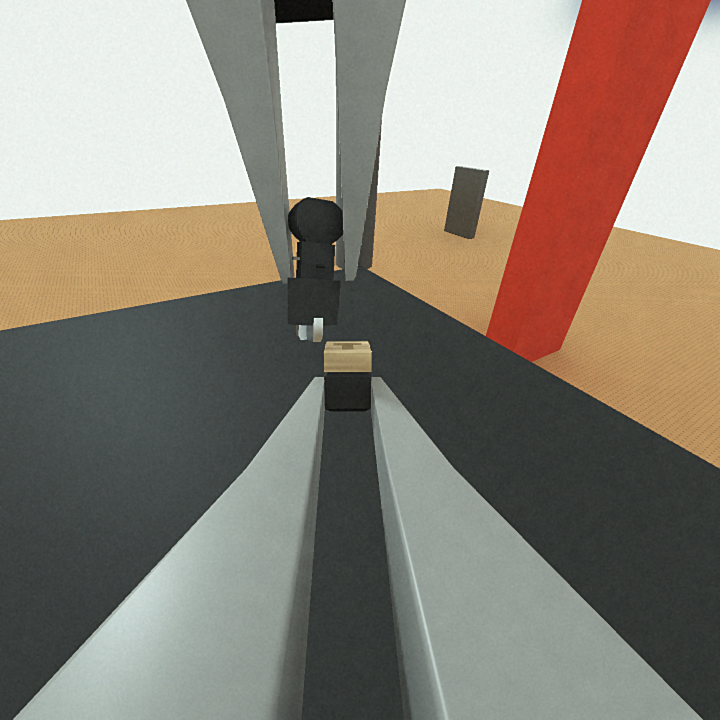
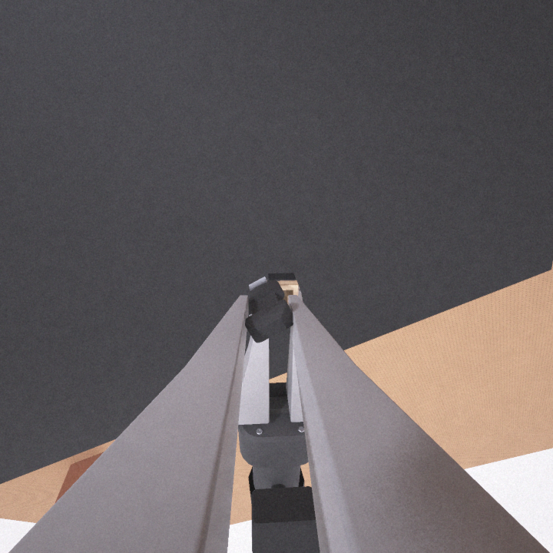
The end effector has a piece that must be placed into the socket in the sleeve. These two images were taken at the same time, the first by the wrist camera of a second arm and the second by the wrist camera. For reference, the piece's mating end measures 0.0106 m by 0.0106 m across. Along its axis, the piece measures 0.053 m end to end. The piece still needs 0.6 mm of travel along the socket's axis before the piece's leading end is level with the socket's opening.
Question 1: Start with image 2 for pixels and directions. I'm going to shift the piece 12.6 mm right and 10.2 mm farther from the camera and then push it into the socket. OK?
Not yet. Tilt the piece's tail end 4 degrees left and 3 degrees farther from the camera, pivoting on its tip. Roll it 27 degrees clockwise, as seen from its tail end. Then make that move, and slide it straight in.
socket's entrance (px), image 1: (347, 346)
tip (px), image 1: (312, 340)
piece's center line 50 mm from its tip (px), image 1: (317, 208)
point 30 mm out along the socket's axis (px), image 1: (347, 265)
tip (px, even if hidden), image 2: (260, 287)
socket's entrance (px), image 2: (284, 298)
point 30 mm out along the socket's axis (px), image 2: (290, 323)
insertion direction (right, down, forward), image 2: [-0.05, -0.34, 0.94]
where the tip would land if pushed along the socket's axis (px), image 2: (260, 286)
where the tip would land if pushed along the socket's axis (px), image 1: (312, 341)
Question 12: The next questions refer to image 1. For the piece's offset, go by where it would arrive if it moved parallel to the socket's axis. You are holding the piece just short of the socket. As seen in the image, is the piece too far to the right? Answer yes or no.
No
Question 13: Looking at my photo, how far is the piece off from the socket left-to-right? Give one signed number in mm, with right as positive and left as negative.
-13.7 mm
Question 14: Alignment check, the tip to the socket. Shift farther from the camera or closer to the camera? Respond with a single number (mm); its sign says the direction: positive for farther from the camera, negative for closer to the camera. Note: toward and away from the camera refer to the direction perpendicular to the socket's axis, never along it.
-8.7
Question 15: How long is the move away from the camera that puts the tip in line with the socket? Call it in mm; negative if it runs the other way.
-8.7
